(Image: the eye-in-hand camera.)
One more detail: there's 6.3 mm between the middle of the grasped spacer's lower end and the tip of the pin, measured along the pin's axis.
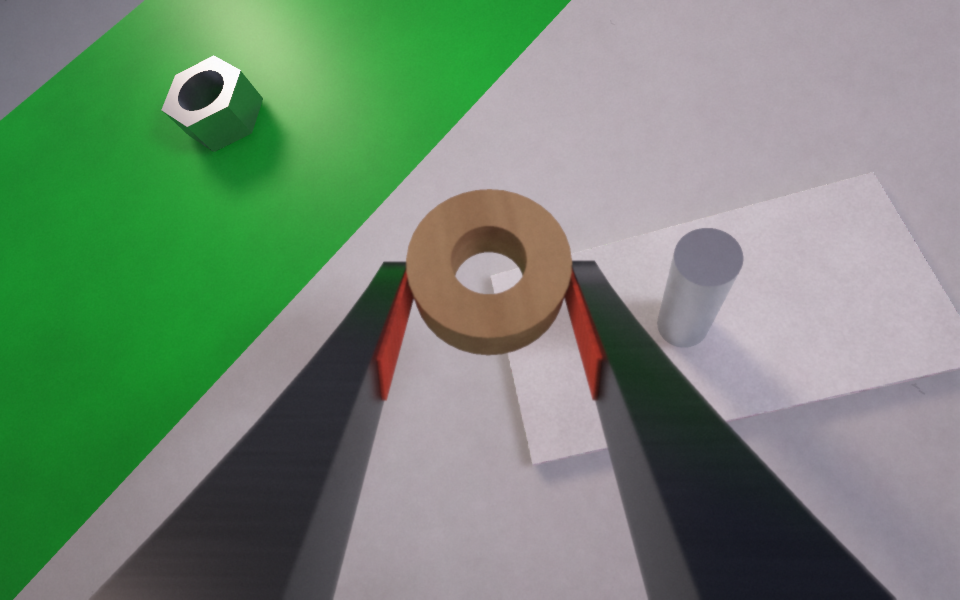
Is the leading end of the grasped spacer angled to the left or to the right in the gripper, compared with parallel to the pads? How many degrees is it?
0 degrees
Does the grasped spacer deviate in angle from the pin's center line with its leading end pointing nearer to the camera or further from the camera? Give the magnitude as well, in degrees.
1 degree nearer
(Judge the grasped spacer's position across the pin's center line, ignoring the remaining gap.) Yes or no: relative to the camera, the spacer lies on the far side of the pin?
No
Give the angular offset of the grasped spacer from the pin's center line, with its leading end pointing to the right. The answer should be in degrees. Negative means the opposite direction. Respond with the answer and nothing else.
-11
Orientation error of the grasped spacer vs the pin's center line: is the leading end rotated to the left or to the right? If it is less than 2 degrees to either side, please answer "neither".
left
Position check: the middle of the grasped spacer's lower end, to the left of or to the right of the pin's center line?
left
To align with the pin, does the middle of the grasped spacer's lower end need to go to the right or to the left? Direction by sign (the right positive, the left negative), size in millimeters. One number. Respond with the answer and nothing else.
+38.3
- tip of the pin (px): (708,256)
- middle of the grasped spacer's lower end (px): (488,283)
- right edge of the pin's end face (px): (743,254)
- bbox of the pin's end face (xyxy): [673, 227, 743, 286]
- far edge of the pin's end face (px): (704,227)
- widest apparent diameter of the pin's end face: 70 px
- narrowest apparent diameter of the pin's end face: 58 px
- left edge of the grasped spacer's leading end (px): (414,280)
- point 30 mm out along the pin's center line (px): (746,153)
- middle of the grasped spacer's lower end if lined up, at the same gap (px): (714,240)
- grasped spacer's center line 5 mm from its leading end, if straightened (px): (483,271)
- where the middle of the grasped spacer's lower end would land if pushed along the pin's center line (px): (495,296)
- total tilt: 11 degrees
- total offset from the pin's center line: 38.8 mm
